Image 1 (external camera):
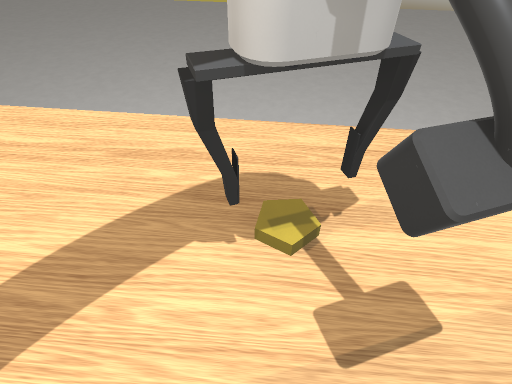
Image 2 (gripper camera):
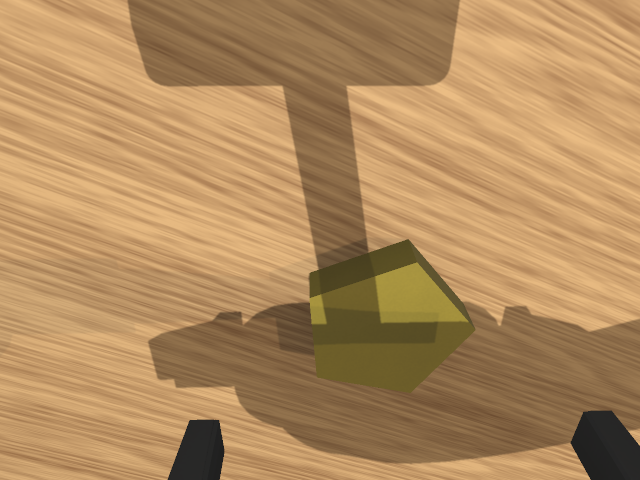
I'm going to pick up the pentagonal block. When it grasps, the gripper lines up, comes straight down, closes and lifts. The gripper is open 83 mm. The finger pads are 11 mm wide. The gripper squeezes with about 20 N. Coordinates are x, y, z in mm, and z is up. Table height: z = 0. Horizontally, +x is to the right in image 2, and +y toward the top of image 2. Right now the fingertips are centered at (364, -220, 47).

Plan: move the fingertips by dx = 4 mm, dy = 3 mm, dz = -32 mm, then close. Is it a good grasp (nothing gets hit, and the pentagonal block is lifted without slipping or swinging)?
No.

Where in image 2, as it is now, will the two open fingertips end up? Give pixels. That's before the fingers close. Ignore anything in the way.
(253, 333) and (539, 327)

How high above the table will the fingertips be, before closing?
15 mm
